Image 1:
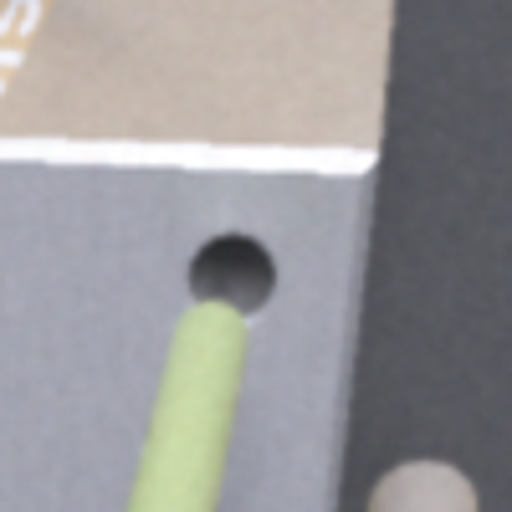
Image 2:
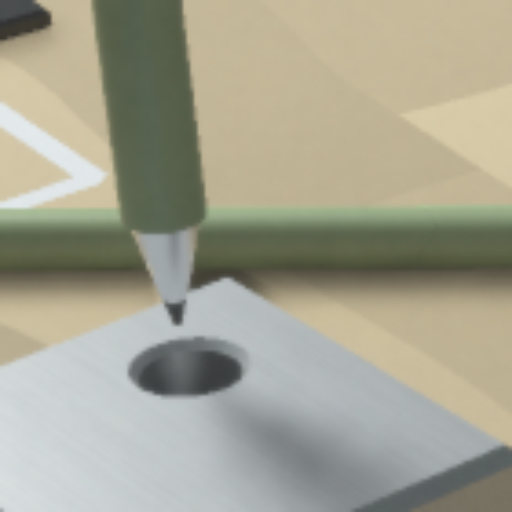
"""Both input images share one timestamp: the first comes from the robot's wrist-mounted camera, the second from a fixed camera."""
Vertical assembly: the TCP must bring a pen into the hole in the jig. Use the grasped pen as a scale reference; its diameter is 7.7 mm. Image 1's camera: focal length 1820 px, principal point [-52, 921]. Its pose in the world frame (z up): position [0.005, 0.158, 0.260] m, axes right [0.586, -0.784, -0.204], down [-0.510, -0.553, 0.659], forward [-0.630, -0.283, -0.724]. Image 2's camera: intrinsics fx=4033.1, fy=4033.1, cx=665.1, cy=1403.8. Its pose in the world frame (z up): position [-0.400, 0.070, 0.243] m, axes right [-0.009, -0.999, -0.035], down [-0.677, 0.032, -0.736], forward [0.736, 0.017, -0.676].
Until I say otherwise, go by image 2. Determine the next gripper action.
It's lined up and straight, so guide it straight in.
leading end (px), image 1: [221, 297]
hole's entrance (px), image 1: [231, 280]
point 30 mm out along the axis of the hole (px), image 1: [202, 406]
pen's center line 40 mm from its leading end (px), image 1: [179, 478]
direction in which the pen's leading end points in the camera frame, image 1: [0.20, -0.66, 0.72]
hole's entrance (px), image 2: [189, 367]
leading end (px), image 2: [177, 323]
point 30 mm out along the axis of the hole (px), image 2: [149, 50]
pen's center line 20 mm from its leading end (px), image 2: [150, 112]
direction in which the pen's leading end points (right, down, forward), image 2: [0.04, 0.74, 0.68]
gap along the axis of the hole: 5 mm
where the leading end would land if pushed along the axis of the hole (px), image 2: [183, 369]
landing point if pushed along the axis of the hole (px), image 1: [225, 279]
